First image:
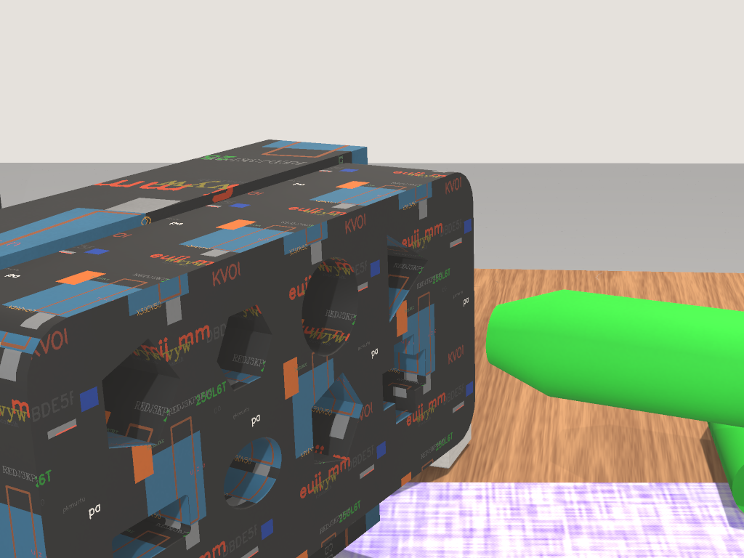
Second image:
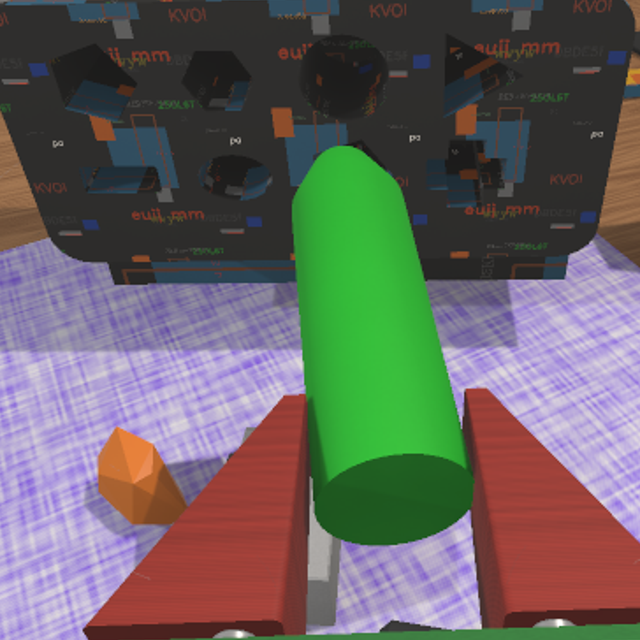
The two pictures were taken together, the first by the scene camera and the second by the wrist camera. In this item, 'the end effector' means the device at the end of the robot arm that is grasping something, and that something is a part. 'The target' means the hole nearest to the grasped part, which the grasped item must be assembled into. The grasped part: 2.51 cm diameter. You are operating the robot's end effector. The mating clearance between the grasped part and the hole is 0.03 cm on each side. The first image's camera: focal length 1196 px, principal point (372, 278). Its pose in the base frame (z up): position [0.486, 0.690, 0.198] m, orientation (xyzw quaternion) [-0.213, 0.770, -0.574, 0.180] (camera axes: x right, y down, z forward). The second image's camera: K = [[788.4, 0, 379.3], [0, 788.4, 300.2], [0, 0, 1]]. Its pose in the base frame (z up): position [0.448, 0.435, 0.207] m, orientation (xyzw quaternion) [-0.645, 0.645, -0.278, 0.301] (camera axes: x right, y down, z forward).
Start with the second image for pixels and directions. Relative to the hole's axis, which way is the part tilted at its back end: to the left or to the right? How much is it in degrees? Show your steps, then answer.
Tip at (342, 171)
50 mm back along its center line: (366, 320)
If it were straight, that would be at (328, 316)
The difference has a component of 37.7 px to the right
At about 5.3 px/mm, that's 37.7 / 5.3 = 7.1 mm
Its back end leans asin(7.1 / 50) = 8° that way, so its tip points to the left
Answer: 8 degrees right
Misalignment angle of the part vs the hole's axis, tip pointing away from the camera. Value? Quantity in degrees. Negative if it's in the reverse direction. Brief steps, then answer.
If it were straight, the part would be seen about 33° from end-on
It's seen about 34° from end-on
Its back end leans 34 - 33 = 1° further from the camera, so its tip points nearer to the camera
Answer: -1
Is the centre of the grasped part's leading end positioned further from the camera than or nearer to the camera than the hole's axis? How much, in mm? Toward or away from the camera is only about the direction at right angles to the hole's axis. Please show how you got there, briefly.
The second image: tip at (342, 171), hole at (343, 79)
The first image: tip at (495, 334), hole at (331, 306)
Let g be the gap along the axis, d the offset away from the second image's camera, and s the offset to the right in the second image
s ≈ 1.8 mm
In the second image it looks 20.9 mm out along the axis: 0.44 g + 0.9 d - 0.01 s = 20.9
In the first image it looks 39.5 mm out along the axis: 0.84 g + 0.12 d + 0.53 s = 39.5
Solving: g = 45.8 mm, d = 0.9 mm
Answer: 0.9 mm further
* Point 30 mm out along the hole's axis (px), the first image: (433, 323)
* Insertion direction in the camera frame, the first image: [-0.84, -0.12, 0.52]
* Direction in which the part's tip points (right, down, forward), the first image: [-0.91, -0.12, 0.39]
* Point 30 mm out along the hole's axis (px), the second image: (338, 134)
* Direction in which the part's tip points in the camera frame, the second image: [-0.13, -0.68, 0.72]
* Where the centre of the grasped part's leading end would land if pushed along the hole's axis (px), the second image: (350, 82)
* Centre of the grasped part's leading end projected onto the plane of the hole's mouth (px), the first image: (334, 308)
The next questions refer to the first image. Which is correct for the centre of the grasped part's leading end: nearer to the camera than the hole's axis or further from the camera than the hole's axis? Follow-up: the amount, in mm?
1.9 mm further
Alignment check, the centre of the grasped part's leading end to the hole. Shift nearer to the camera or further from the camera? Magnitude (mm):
1.9 mm nearer
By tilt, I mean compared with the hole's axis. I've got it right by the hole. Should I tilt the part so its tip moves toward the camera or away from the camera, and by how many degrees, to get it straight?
Tip away from the camera, 8°
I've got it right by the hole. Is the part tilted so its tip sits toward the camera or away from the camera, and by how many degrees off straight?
Tip toward the camera, 8°
